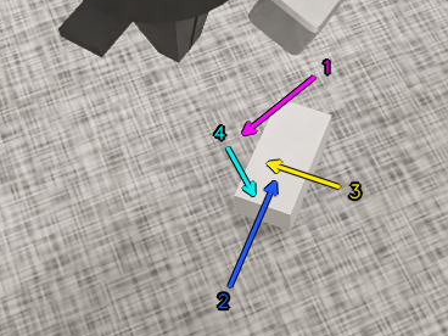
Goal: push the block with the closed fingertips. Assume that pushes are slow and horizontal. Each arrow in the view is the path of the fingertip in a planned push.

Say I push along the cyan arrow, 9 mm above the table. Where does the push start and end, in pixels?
From [228, 148] to [253, 194]

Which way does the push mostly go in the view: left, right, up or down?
down

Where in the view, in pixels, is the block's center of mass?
[284, 163]

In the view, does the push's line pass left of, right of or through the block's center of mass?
Left of it

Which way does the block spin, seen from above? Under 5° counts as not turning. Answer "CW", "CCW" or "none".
CCW
